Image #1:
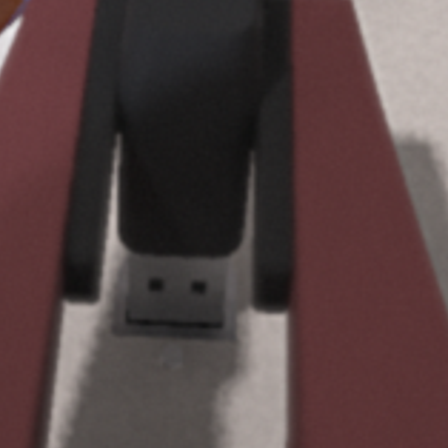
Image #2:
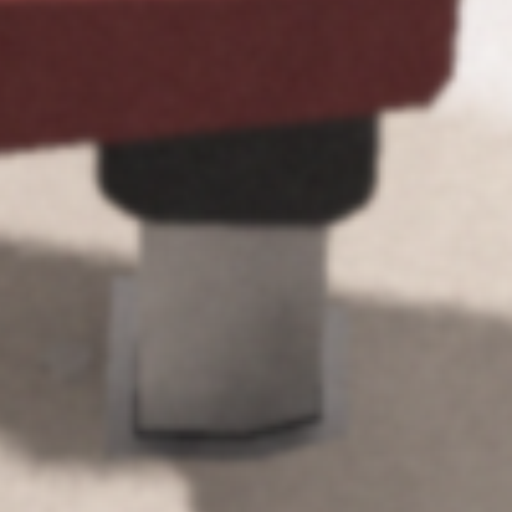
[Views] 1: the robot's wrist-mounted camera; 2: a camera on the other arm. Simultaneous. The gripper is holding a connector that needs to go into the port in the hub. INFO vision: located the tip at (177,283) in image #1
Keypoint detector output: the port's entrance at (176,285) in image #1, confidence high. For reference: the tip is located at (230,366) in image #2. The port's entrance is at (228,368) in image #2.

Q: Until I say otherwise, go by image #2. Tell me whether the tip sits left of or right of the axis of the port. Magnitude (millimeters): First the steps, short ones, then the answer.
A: Tip at (230,366), port at (228,368)
Gap along the axis ≈ 0.2 mm
Pushed straight in, it lands at (230,369)
Its miss has a component of 1.6 px right
Scale that way ≈ 24.48 px/mm
Offset = 1.6 / 24.48 = 0.1 mm
=> Right, 0.1 mm
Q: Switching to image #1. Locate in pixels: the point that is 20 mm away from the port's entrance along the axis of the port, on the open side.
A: (186,143)
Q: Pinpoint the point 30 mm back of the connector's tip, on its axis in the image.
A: (191,56)
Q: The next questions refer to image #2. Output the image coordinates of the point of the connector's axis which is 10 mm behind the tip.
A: (236,183)
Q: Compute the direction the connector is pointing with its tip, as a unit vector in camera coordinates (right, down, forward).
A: [0.01, 0.68, 0.73]
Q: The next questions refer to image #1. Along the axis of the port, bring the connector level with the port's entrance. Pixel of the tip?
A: (177,284)
